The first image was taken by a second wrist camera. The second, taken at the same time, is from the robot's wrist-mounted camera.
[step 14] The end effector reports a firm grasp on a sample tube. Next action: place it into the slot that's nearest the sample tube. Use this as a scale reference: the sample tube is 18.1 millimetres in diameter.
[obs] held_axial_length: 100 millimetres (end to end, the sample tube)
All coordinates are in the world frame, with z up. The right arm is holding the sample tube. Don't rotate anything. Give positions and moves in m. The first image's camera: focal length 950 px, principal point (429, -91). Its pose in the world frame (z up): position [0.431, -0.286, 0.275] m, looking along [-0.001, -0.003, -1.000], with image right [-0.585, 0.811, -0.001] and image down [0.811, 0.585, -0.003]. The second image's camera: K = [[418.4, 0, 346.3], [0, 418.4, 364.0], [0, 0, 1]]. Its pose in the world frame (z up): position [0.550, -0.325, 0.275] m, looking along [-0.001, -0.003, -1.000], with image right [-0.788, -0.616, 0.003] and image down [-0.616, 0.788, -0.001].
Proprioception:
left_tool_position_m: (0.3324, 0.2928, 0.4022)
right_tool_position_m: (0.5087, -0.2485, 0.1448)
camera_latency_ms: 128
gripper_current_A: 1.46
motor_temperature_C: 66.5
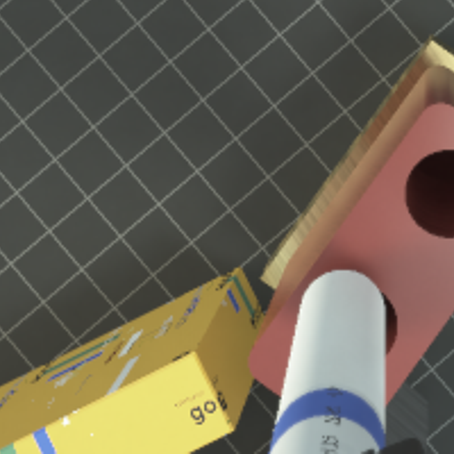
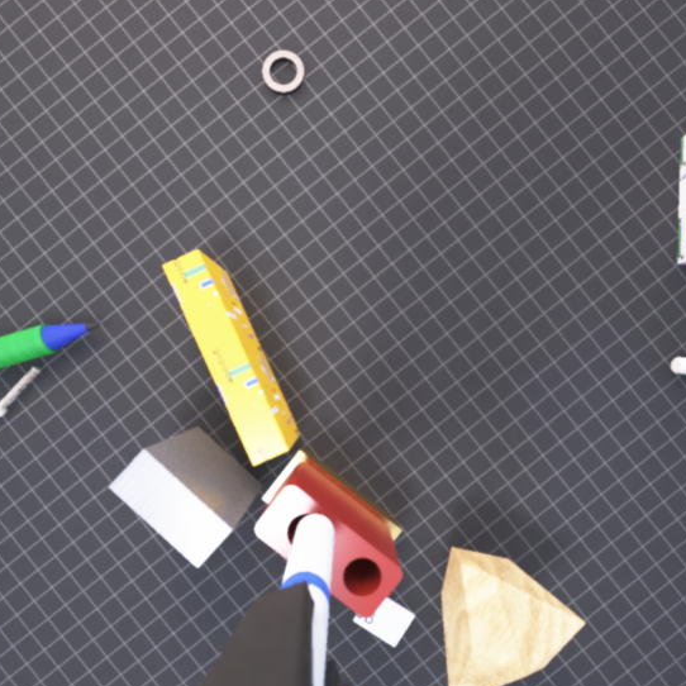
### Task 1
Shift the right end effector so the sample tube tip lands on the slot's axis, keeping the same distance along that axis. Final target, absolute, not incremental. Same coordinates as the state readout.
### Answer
(0.5116, -0.2439, 0.1448)
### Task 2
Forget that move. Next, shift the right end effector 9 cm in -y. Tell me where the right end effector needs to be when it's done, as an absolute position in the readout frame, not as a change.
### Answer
(0.5087, -0.3385, 0.1448)
